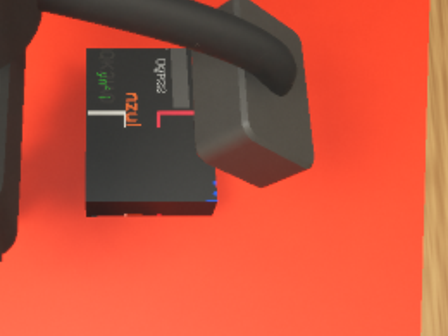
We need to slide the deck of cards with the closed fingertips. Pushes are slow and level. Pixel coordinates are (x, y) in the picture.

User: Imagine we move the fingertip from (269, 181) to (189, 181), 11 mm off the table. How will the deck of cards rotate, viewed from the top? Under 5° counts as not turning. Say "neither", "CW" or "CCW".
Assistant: CW

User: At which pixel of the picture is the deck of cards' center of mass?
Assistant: (147, 130)
